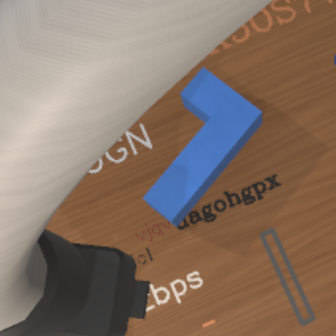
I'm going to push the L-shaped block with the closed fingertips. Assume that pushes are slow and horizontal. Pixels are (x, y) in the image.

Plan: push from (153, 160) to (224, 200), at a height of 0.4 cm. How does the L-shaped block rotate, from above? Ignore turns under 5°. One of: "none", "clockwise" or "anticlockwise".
anticlockwise
